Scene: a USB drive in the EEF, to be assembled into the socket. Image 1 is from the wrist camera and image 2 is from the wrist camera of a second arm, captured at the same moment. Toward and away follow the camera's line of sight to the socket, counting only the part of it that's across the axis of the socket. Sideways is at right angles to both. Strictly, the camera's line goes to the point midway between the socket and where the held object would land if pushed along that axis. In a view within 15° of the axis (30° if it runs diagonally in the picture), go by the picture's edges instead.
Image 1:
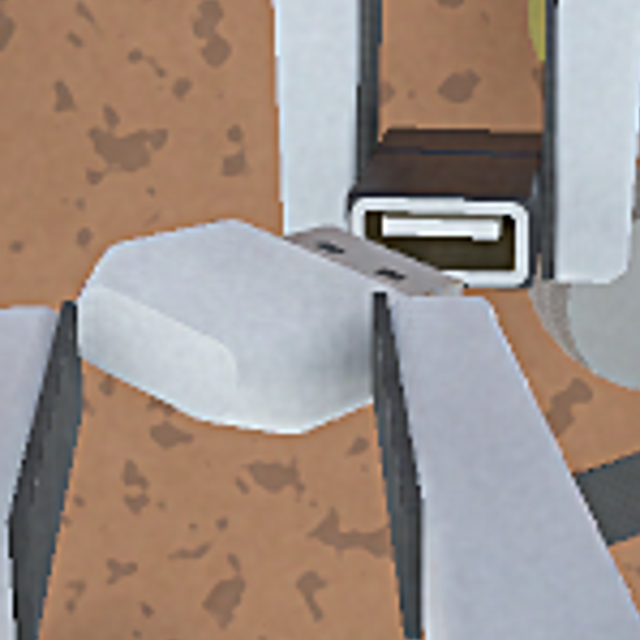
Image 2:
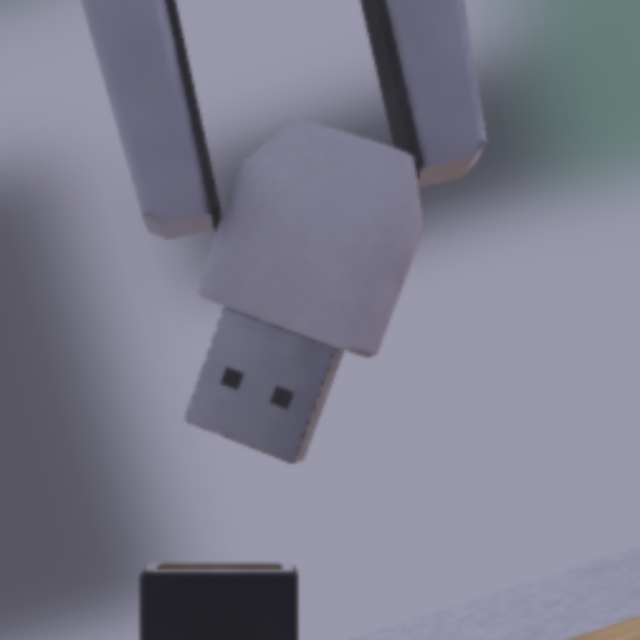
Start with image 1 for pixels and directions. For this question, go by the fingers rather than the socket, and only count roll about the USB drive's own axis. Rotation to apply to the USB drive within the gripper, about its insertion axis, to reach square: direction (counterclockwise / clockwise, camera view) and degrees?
counterclockwise, 19°
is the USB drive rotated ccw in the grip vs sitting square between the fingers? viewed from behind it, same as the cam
no
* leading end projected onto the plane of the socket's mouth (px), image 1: [410, 230]
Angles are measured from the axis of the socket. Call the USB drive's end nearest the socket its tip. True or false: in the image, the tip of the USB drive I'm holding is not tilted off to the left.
True
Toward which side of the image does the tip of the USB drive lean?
Right
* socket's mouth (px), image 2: [219, 567]
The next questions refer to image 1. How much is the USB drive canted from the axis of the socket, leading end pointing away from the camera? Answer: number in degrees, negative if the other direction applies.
1
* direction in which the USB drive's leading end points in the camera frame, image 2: [-0.33, 0.93, 0.16]
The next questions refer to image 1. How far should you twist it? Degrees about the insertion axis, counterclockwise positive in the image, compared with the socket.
+15
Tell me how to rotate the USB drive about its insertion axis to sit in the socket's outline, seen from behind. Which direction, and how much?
Counterclockwise, 15 degrees
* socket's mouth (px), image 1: [439, 241]
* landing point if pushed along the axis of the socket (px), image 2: [243, 568]
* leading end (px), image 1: [388, 279]
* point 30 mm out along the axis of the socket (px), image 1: [387, 378]
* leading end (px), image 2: [243, 441]
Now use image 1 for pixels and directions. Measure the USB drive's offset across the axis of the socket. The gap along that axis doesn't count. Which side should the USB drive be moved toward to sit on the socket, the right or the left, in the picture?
right
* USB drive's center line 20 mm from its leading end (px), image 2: [312, 248]
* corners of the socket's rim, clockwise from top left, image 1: [363, 209], [515, 215], [515, 273], [364, 267]
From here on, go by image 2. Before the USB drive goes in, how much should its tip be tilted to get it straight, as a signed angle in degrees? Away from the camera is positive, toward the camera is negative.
-9°
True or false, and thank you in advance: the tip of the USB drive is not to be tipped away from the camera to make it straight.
True
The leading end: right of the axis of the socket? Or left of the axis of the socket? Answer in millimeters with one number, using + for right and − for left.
2
